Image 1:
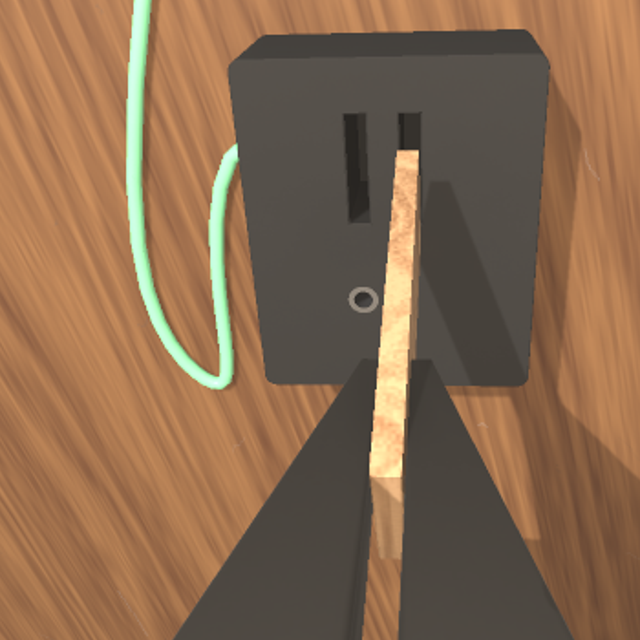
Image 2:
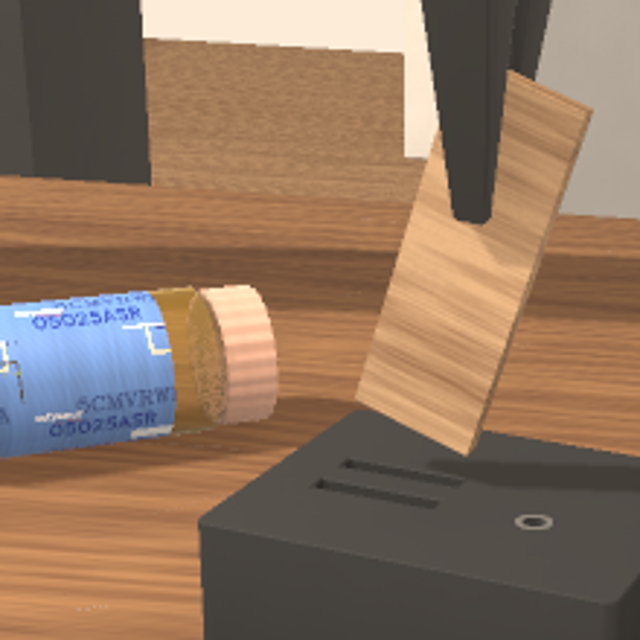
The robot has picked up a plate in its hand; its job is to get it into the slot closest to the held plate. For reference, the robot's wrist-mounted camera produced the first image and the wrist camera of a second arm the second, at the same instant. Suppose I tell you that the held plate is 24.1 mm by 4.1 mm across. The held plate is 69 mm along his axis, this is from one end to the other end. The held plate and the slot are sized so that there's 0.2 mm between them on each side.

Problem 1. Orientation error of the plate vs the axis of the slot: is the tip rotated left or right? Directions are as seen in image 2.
Left

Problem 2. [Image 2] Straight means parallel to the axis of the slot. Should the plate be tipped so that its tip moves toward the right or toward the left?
Its tip should move toward the right.

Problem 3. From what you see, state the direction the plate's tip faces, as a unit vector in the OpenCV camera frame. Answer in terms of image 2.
[-0.32, 0.80, 0.51]

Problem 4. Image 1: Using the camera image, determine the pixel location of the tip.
(409, 199)

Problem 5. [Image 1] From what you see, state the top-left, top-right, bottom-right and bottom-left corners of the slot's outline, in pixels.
(398, 114), (420, 113), (421, 223), (401, 223)

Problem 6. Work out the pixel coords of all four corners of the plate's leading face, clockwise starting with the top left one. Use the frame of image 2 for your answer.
(354, 400), (364, 393), (475, 448), (466, 456)

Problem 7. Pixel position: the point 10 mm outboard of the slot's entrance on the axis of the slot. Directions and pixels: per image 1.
(409, 187)

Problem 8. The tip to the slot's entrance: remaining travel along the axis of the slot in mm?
10.1 mm

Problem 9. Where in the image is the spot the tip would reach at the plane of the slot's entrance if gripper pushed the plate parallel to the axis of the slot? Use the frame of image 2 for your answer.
(414, 474)

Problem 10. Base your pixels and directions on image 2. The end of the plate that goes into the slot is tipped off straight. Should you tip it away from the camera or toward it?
toward

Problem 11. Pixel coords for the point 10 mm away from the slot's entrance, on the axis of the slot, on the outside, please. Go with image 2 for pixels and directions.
(402, 422)

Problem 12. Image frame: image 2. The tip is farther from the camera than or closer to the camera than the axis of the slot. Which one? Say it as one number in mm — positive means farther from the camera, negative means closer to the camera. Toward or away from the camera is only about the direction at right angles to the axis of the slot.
-1.0

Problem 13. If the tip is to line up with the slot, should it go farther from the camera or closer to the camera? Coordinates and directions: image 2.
Farther

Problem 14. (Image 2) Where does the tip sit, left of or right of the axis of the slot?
Right

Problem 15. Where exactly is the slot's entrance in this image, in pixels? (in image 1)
(410, 170)

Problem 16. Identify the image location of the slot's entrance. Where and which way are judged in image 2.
(402, 472)

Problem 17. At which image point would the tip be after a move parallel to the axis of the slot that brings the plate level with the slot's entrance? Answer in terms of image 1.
(410, 181)

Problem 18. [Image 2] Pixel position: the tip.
(414, 424)

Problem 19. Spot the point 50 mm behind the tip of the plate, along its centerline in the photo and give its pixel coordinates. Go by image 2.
(493, 183)
